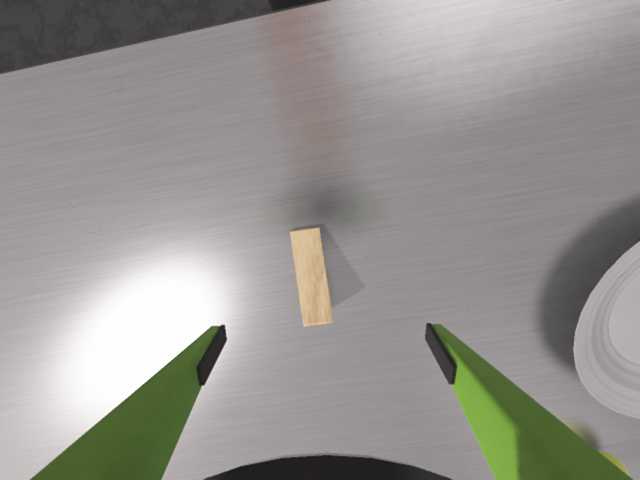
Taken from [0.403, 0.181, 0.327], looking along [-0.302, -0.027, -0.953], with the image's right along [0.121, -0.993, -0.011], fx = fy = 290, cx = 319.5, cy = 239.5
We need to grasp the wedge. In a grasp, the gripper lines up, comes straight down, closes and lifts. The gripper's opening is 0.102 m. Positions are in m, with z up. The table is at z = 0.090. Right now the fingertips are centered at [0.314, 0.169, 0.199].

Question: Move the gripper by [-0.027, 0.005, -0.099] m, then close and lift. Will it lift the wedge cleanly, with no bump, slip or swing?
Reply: Yes

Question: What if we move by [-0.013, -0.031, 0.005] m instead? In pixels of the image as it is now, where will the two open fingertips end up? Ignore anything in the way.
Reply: [282, 365] and [481, 364]

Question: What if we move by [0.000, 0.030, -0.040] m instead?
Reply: [200, 289] and [358, 287]

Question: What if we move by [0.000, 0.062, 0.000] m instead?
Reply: [104, 318] and [304, 317]

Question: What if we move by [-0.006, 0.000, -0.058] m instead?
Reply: [252, 289] and [395, 288]

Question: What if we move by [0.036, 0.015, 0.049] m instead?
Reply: [130, 324] and [455, 321]

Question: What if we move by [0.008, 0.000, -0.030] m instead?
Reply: [242, 290] and [411, 288]

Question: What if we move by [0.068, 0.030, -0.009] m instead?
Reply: [172, 190] and [390, 186]

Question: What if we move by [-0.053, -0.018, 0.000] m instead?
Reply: [256, 414] and [435, 414]
